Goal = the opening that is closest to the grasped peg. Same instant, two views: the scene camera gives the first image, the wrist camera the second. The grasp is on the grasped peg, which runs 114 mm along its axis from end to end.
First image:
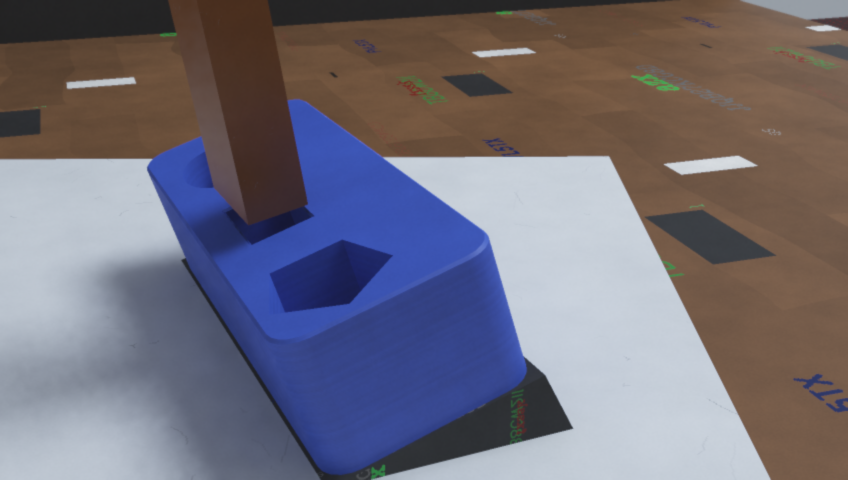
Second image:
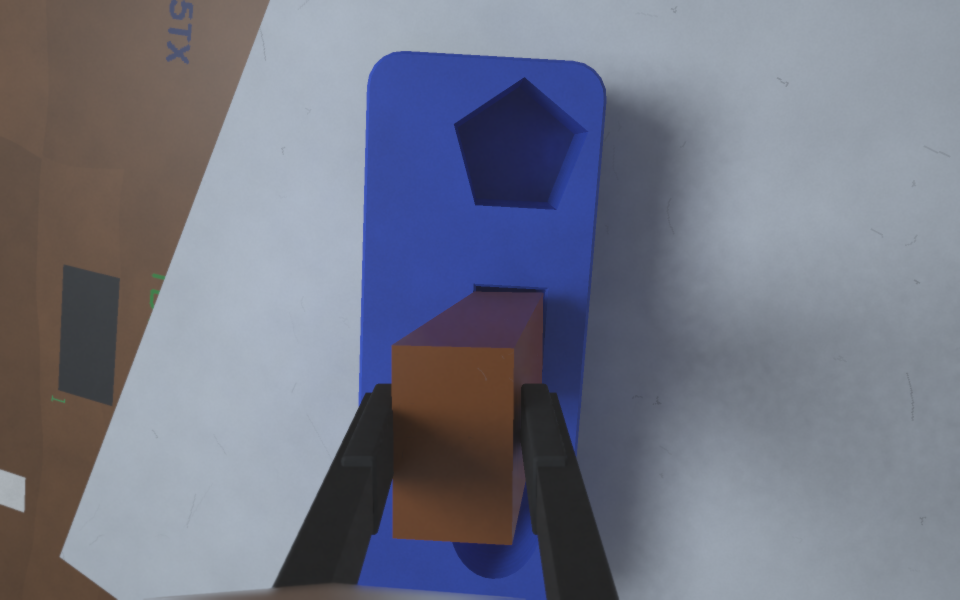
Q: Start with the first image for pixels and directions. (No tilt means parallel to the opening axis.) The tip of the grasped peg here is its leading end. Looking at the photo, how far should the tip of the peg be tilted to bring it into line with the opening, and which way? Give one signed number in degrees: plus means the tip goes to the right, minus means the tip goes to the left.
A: 8°

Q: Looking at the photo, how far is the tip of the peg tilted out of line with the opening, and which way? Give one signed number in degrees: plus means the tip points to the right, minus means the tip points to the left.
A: -8°

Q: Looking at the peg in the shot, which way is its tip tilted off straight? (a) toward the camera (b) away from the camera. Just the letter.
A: b

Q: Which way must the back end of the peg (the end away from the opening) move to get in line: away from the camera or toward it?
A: Away from the camera

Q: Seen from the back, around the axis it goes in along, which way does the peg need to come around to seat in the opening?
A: Clockwise
